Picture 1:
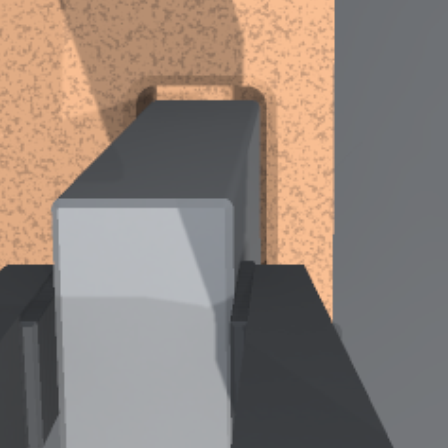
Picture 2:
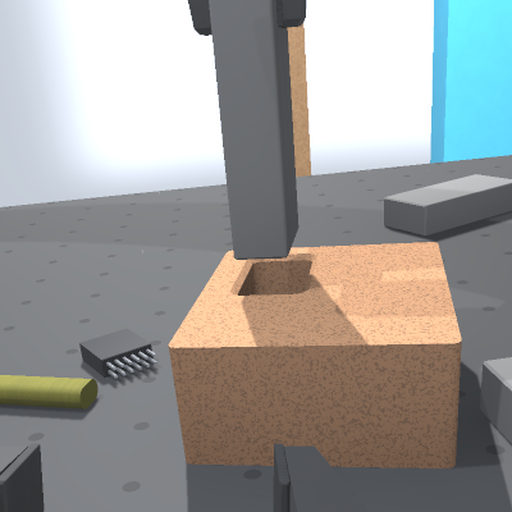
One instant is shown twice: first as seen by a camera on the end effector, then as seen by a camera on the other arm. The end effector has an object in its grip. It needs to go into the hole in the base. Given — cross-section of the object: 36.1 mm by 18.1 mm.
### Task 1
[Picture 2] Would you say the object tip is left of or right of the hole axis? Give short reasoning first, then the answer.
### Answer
Tip at (268, 244), hole at (275, 273)
Gap along the axis ≈ 11.2 mm
Pushed straight in, it lands at (270, 274)
Its miss has a component of 5.5 px left
Scale that way ≈ 2.8 px/mm
Offset = 5.5 / 2.8 = 2.0 mm
Answer: left

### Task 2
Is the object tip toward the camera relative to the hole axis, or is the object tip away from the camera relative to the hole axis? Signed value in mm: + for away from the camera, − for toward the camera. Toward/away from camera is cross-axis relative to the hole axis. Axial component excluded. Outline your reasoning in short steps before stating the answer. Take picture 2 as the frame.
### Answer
Picture 2: tip at (268, 244), hole at (275, 273)
Picture 1: tip at (206, 206), hole at (201, 201)
Let g be the gap along the axis, d the offset away from picture 2's camera, and s the offset to the right in picture 2
s ≈ -2.0 mm
In picture 2 it looks 10.2 mm out along the axis: 0.95 g + 0.31 d = 10.2
In picture 1 it looks 0.5 mm out along the axis: 0.22 g + 0.84 d + 0.49 s = 0.5
Solving: g = 11.1 mm, d = -1.1 mm
Answer: -1.1
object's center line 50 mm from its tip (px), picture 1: (175, 290)
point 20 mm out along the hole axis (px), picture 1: (191, 227)
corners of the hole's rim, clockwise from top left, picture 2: (253, 257), (312, 254), (302, 291), (234, 293)
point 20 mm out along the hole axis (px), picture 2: (271, 217)
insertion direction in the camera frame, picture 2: [0.09, 0.89, 0.45]
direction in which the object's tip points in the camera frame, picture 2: [0.09, 0.89, 0.45]
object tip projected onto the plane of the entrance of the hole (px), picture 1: (211, 193)
